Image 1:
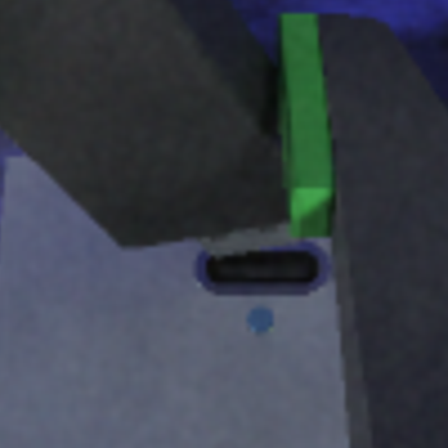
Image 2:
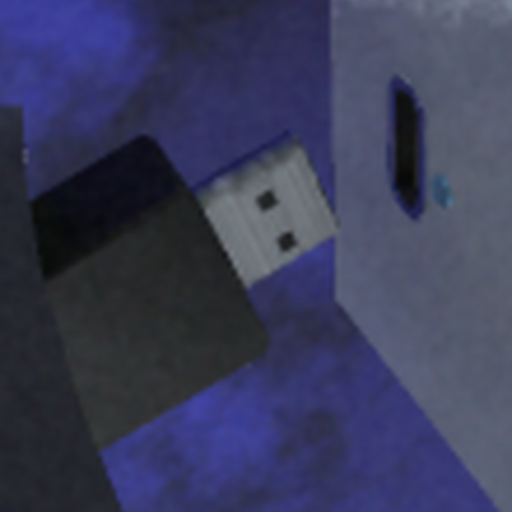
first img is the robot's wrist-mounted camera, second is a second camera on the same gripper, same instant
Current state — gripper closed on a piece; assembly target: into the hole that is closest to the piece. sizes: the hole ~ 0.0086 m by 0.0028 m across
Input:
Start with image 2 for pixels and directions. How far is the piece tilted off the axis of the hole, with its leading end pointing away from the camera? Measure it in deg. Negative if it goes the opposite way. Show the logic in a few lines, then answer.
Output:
If it were straight, the piece would be seen about 69° from end-on
It's seen about 84° from end-on
Its back end leans 84 - 69 = 15° further from the camera, so its leading end points nearer to the camera
=> -15

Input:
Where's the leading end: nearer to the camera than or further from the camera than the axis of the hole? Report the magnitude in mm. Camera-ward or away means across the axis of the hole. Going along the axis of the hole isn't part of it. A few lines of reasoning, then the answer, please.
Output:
Image 2: leading end at [316, 180], hole at [407, 149]
Image 1: leading end at [259, 235], hole at [262, 268]
Let g be the gap along the axis, d the offset away from image 2's camera, and s the offset downward in image 2
s ≈ -0.1 mm
In image 2 it looks 5.6 mm out along the axis: 0.91 g + 0.41 d = 5.6
In image 1 it looks 2.3 mm out along the axis: 0.38 g + 0.76 d - 0.52 s = 2.3
Solving: g = 6.2 mm, d = -0.2 mm
=> Nearer, 0.2 mm

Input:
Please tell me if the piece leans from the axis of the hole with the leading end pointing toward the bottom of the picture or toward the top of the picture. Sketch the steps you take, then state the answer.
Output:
Leading end at [316, 180]
10 mm back along its center line: [170, 267]
If it were straight, that would be at [162, 237]
The difference has a component of 31.7 px toward the bottom of the picture
At about 17.33 px/mm, that's 31.7 / 17.33 = 1.8 mm
Its back end leans asin(1.8 / 10) = 10° that way, so its leading end points toward the top of the picture
=> Up
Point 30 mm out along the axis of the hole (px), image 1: [233, 77]
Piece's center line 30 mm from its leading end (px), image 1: [73, 17]
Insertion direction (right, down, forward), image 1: [0.11, 0.45, 0.88]
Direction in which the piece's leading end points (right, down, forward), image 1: [0.40, 0.47, 0.78]
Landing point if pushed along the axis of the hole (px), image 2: [406, 147]
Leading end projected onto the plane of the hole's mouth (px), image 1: [264, 267]
